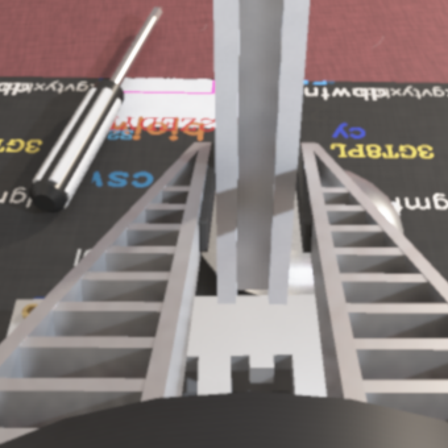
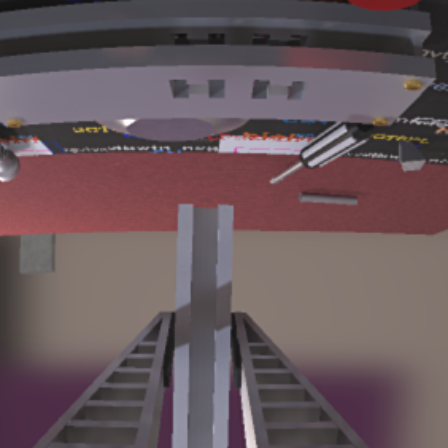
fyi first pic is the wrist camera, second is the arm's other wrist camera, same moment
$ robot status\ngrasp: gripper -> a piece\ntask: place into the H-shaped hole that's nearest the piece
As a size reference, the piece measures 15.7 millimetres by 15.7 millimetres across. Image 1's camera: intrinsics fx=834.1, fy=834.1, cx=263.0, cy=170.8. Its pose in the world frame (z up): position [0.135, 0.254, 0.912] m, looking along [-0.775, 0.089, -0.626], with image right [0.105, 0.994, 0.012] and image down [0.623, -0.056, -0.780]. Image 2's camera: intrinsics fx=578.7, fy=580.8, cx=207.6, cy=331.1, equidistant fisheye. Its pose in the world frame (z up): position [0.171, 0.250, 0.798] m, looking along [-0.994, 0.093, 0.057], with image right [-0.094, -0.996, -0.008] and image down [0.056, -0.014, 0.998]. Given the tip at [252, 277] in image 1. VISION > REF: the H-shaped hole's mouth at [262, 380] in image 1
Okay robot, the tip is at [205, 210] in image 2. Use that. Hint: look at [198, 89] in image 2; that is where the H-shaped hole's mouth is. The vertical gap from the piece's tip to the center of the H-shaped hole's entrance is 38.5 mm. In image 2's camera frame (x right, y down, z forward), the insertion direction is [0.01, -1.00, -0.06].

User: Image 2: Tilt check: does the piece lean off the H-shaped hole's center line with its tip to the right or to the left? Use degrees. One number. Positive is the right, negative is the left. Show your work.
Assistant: Tip at [205, 210]
50 mm back along its center line: [201, 378]
If it were straight, that would be at [204, 377]
The difference has a component of 2.9 px to the left
At about 3.36 px/mm, that's 2.9 / 3.36 = 0.9 mm
Its rear end leans asin(0.9 / 50) = 1° that way, so its tip points to the right
Final answer: 1

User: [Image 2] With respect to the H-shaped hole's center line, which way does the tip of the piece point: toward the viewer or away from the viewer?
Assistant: Away

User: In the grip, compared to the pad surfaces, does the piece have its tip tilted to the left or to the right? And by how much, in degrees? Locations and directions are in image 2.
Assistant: 1 degree right

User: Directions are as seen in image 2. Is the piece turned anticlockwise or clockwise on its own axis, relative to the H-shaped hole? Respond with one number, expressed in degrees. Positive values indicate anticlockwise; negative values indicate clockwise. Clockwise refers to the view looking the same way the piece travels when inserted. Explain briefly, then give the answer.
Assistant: Across its tip, its midline runs from [179, 209] to [232, 211]
Matched to the H-shaped hole, that would run from [179, 209] to [232, 210]
So it's rolled about 2° clockwise
Final answer: -2

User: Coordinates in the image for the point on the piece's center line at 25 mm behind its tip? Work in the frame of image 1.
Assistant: [254, 200]

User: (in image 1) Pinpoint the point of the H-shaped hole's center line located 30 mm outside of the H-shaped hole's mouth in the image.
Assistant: [263, 302]

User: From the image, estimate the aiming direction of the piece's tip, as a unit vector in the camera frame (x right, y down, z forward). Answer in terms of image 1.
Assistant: [-0.03, 0.74, 0.67]

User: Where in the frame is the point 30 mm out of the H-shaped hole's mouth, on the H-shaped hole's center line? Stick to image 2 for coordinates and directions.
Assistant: [196, 182]

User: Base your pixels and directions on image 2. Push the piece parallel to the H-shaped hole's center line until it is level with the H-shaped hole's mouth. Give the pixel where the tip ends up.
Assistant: [206, 89]

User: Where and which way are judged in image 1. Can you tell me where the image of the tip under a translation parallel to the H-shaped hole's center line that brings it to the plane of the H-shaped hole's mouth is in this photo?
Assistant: [252, 380]
